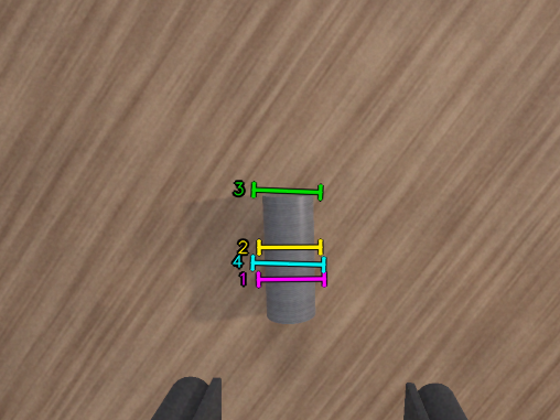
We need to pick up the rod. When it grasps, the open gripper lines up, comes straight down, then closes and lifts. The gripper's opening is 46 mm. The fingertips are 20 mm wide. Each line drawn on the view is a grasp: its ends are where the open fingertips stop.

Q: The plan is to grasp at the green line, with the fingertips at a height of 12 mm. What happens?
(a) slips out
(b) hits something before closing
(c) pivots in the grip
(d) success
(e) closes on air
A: d
